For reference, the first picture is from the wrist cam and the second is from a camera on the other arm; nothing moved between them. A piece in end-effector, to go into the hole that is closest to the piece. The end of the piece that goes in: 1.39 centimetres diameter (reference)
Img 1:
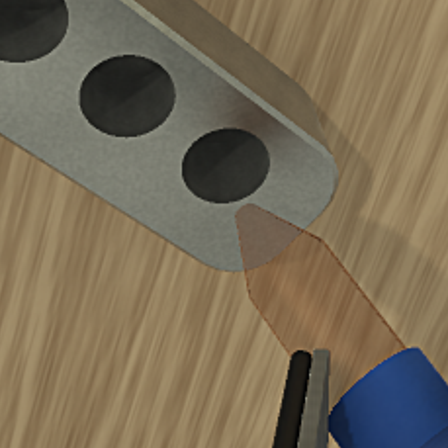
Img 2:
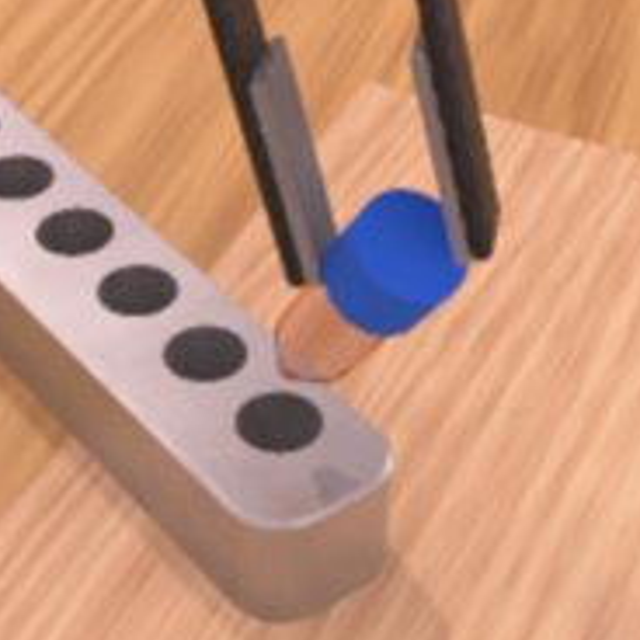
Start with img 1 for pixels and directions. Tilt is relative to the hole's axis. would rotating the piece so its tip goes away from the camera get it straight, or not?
yes
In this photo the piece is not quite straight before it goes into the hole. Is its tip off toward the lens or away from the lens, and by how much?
Toward the lens, 25.7°
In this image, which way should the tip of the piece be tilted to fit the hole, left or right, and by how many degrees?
Right, 21.4 degrees
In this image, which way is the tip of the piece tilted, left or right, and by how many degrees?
Left, 21.4 degrees
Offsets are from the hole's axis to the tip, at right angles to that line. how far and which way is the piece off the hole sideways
1.5 mm right
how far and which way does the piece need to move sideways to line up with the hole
1.5 mm left
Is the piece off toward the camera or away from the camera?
away from the camera
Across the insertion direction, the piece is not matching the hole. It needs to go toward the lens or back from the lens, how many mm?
Toward the lens, 1.0 mm.
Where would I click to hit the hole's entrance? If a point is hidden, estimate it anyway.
(226, 166)
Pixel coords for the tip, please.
(244, 210)
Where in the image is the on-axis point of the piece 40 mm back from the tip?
(397, 420)
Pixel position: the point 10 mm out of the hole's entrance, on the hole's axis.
(232, 199)
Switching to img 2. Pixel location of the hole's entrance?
(278, 421)
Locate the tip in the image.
(287, 369)
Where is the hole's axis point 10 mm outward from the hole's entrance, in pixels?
(278, 376)
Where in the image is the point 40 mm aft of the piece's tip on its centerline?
(393, 265)
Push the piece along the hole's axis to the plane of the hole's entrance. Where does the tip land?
(287, 426)
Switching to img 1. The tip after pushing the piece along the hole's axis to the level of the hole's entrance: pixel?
(235, 169)
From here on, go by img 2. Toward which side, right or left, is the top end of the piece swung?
right
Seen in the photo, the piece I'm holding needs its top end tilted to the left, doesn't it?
Yes
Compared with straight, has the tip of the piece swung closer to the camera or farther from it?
farther
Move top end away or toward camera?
away
